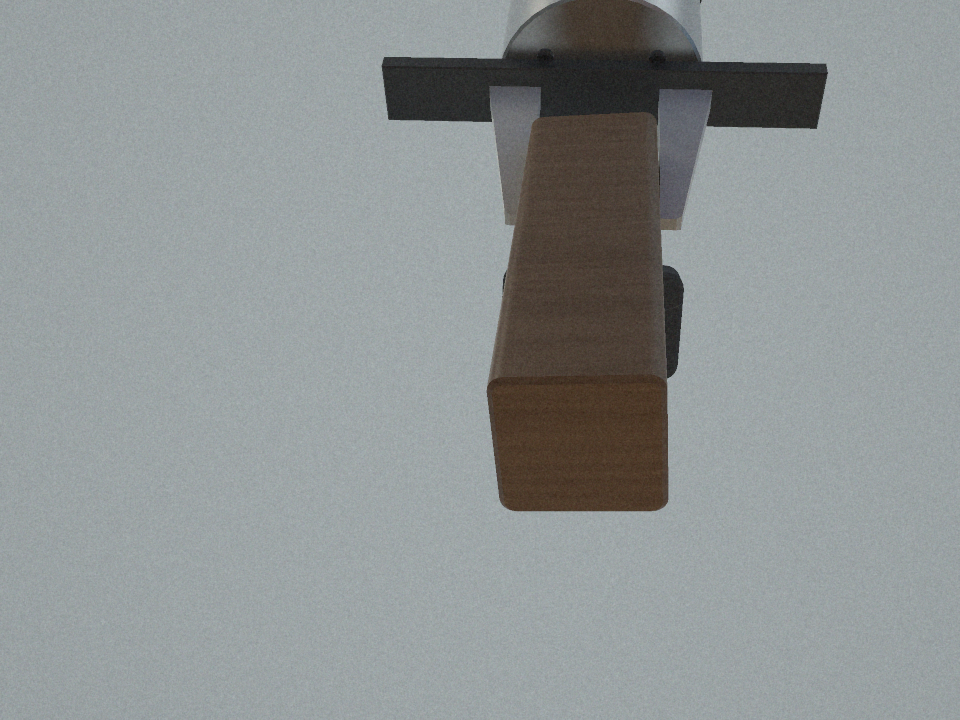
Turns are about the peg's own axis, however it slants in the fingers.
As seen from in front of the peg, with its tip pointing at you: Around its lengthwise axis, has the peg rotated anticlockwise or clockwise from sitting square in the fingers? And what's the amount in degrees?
Anticlockwise, 4 degrees
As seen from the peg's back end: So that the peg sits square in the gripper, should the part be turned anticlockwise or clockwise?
Anticlockwise
